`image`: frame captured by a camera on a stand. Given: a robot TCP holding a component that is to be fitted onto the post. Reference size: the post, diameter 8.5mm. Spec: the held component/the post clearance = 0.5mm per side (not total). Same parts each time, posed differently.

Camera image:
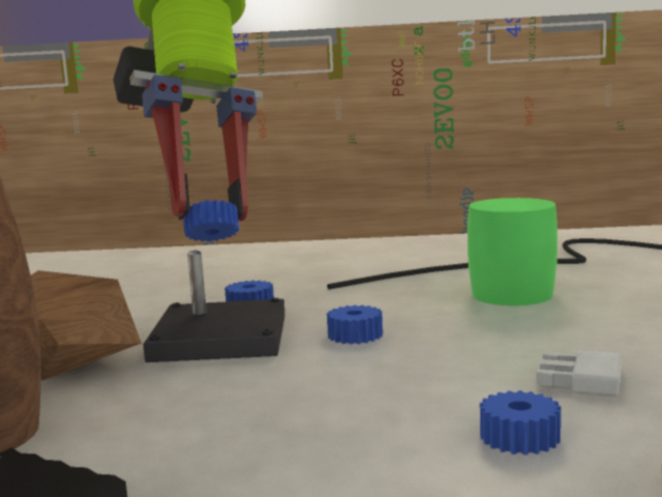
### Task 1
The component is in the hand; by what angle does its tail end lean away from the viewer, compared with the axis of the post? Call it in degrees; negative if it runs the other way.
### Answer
32

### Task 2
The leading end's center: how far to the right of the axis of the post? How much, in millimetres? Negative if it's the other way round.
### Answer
11.5
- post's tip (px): [194, 251]
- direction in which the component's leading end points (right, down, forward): [0.14, 0.93, -0.33]
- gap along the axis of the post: 10.2 mm

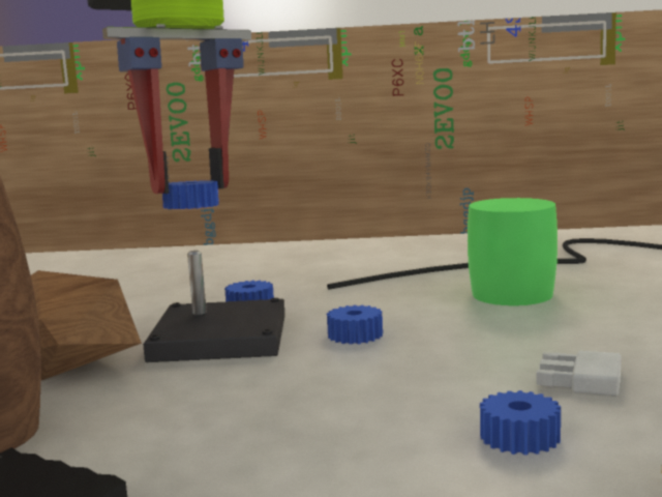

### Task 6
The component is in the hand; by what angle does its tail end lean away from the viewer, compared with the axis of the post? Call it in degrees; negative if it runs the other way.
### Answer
3

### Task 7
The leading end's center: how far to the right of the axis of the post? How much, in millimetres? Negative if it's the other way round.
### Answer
0.6
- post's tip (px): [194, 251]
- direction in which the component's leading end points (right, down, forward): [0.04, 0.99, 0.15]
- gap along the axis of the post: 27.0 mm

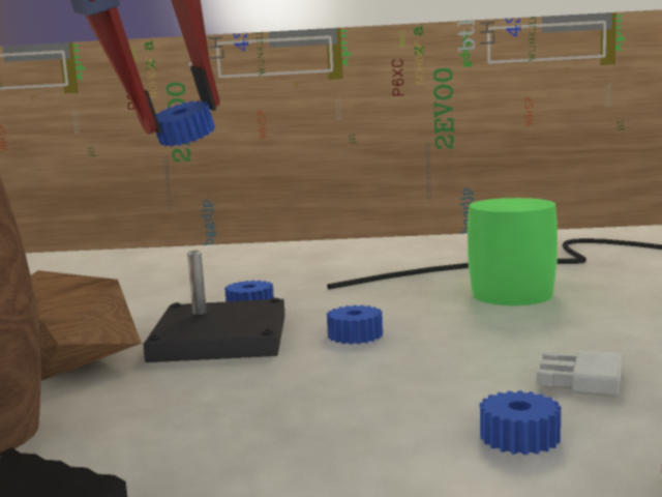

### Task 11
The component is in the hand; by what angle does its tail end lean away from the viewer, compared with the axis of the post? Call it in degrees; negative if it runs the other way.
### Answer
-14

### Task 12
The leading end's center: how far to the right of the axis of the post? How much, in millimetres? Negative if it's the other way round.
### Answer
2.0
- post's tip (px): [194, 251]
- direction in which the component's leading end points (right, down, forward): [0.22, 0.86, 0.46]
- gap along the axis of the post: 69.9 mm

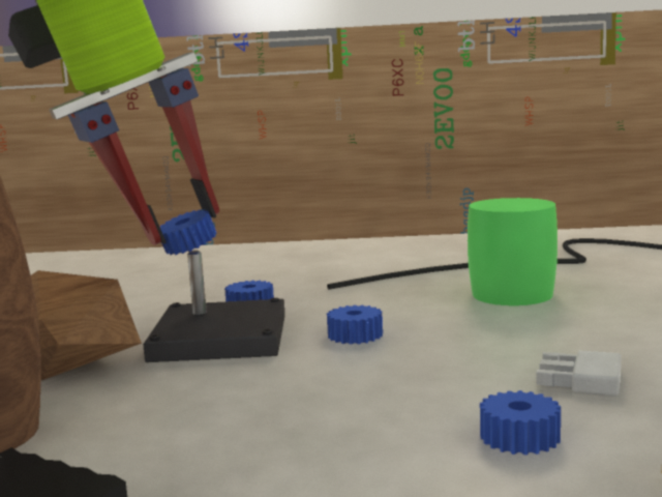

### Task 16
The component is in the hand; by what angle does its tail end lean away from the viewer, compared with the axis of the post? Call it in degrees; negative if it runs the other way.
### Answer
-7

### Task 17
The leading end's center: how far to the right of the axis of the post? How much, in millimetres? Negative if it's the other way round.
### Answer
-1.3
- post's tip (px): [194, 251]
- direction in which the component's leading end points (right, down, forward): [0.31, 0.88, 0.36]
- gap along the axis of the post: 5.2 mm
